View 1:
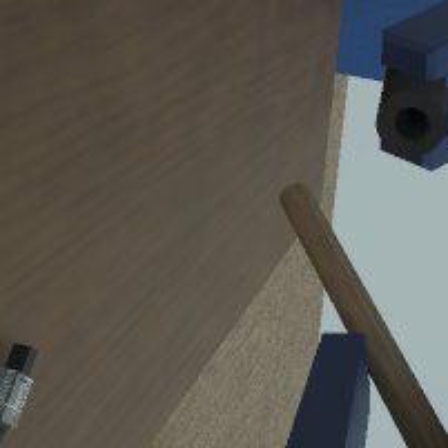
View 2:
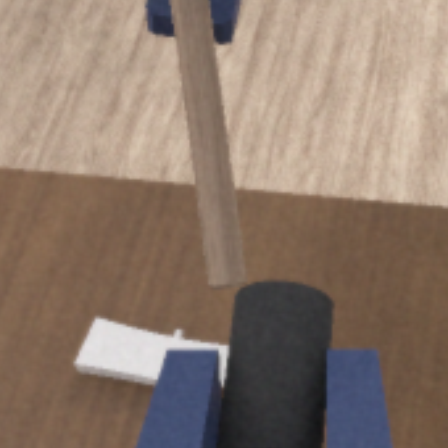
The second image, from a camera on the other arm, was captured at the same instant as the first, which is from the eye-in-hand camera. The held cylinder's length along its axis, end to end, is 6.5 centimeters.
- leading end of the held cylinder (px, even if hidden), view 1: [293, 193]
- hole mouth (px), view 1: [410, 124]
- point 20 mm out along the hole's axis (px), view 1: [404, 177]
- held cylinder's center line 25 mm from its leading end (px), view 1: [351, 299]
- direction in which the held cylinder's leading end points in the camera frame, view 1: [-0.43, -0.63, 0.65]
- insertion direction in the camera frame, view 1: [0.00, -0.49, 0.87]
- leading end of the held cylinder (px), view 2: [228, 288]
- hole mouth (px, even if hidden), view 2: [284, 302]
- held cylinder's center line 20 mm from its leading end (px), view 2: [208, 138]
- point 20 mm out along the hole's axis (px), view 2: [299, 154]
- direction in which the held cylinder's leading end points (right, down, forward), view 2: [0.14, 0.99, -0.01]
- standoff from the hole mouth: 10 mm
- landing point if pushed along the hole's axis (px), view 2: [220, 355]
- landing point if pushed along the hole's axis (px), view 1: [302, 168]
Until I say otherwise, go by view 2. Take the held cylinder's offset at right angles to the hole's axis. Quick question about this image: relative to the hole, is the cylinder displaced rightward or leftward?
It's displaced leftward.
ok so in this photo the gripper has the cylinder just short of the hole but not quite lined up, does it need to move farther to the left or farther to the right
farther to the right
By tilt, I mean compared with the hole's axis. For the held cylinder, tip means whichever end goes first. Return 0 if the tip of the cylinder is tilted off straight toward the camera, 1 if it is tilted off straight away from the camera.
1
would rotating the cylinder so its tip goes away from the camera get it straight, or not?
no
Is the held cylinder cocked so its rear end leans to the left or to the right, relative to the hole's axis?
left
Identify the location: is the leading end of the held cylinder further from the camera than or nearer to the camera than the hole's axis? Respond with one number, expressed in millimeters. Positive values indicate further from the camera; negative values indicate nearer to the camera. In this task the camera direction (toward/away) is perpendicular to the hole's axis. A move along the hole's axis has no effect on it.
18
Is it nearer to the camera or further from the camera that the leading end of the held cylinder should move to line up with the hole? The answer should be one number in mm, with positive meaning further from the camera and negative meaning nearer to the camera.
-18
